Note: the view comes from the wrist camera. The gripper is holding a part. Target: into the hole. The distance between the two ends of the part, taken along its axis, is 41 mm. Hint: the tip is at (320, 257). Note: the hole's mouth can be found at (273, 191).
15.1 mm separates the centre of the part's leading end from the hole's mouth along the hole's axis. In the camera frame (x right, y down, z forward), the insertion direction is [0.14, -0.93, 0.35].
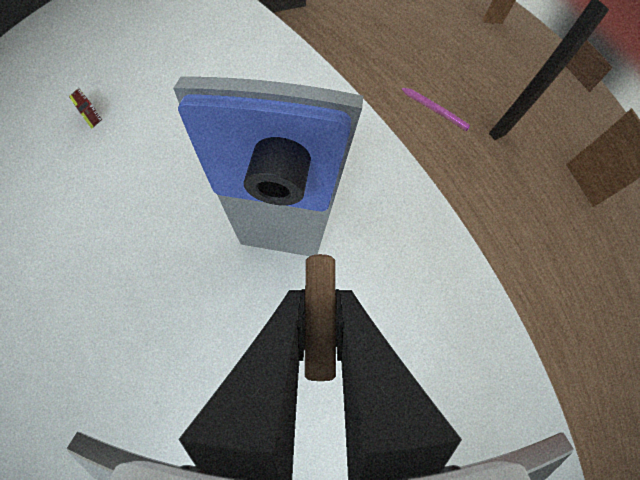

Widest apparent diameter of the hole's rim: 33 px
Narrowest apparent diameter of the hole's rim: 15 px
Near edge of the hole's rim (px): (273, 183)
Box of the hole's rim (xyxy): [257, 182, 289, 199]
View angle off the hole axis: 62°
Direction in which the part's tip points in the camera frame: [0.00, -0.94, 0.34]
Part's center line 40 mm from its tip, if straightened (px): (302, 374)

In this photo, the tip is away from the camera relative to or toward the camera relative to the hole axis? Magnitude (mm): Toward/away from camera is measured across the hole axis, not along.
Away, 13 mm

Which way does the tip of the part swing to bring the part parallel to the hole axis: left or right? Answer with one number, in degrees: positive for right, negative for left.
+8

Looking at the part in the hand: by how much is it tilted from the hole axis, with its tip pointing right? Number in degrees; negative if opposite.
-8
